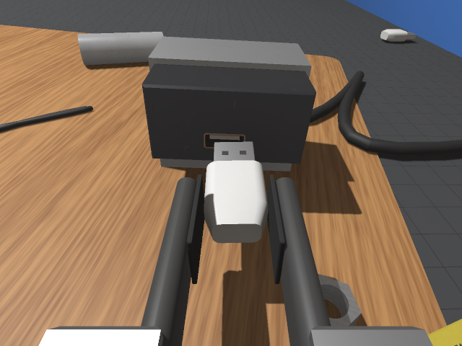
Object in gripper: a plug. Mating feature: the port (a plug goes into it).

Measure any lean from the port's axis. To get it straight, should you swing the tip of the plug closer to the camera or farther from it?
farther

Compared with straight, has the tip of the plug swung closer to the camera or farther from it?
closer

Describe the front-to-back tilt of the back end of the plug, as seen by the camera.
Leaning away from the camera

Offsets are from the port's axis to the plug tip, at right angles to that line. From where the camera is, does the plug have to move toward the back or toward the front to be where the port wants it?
front

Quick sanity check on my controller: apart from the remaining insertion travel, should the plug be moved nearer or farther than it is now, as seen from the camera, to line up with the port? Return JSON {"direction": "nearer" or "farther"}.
{"direction": "nearer"}

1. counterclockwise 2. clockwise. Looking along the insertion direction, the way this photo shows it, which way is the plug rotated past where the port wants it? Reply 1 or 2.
1

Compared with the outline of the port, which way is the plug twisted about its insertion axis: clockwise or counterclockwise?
It's twisted counterclockwise.

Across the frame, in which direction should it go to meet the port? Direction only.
left

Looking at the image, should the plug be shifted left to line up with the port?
Yes

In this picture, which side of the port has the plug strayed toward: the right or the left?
It has strayed toward the right.
